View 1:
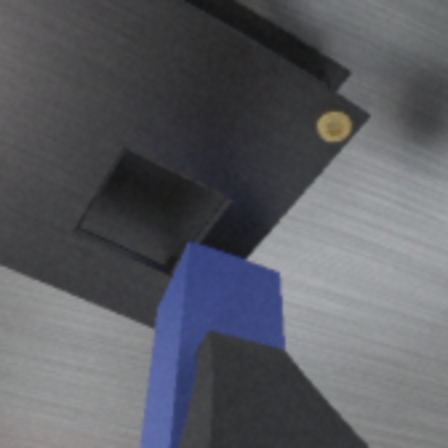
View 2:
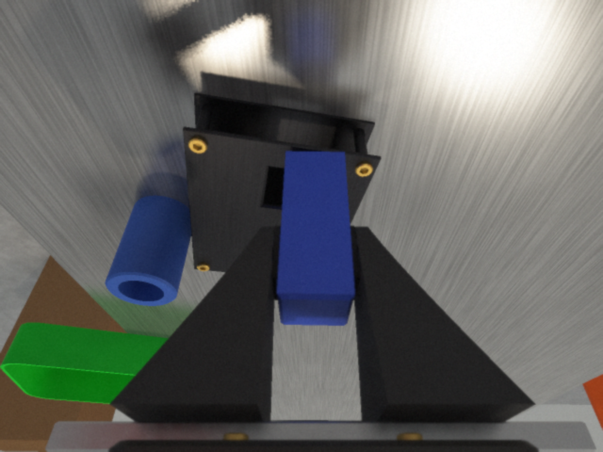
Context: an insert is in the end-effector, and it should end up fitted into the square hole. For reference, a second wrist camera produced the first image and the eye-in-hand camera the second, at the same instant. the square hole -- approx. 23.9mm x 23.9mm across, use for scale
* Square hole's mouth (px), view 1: (150, 215)
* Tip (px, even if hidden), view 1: (217, 287)
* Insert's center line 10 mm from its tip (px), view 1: (216, 317)
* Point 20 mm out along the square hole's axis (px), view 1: (143, 276)
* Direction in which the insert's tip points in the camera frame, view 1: [0.06, -0.74, 0.67]
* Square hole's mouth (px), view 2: (293, 191)
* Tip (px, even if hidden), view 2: (314, 170)
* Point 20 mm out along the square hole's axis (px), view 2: (291, 228)
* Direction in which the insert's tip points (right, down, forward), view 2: [0.02, -0.81, 0.59]
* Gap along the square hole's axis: 6.6 mm
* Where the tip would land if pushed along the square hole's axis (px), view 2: (314, 158)
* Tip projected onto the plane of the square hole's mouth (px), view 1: (217, 268)
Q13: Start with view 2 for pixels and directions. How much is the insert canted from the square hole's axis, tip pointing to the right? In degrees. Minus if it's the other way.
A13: 1
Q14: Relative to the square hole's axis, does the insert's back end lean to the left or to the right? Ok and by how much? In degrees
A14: Left, 1°
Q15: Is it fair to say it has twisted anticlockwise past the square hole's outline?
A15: Yes
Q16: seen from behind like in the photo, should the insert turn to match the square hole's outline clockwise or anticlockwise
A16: clockwise
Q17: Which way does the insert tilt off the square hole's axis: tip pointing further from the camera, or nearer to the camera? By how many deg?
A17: Nearer, 2°
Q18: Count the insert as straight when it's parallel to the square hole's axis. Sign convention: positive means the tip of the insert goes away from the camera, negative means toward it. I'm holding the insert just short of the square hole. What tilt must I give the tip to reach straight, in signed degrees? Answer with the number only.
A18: 2
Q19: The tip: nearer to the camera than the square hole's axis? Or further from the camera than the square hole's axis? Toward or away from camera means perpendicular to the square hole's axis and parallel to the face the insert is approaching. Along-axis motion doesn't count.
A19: Nearer
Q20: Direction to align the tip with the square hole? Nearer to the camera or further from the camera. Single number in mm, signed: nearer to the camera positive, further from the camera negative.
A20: -19.0
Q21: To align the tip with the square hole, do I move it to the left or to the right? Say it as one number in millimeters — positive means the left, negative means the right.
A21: 8.6
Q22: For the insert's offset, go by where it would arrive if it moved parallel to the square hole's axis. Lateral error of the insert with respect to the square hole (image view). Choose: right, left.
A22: Right
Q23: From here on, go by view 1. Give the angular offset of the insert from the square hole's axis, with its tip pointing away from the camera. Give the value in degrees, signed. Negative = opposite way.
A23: 1
